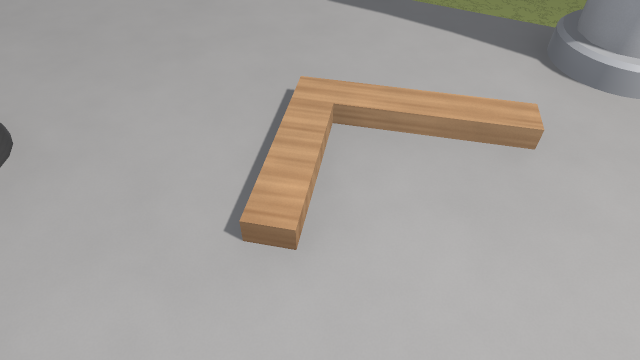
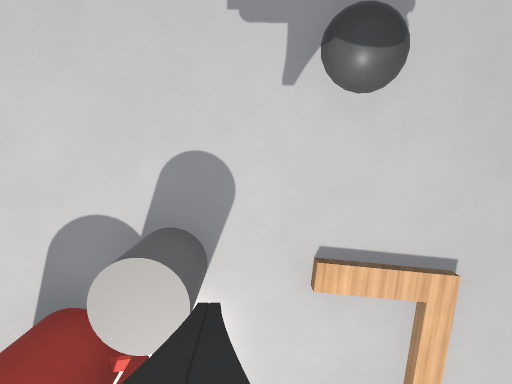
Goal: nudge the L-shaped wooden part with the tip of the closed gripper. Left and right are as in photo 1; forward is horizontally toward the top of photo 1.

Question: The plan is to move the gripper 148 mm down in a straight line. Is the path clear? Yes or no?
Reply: No
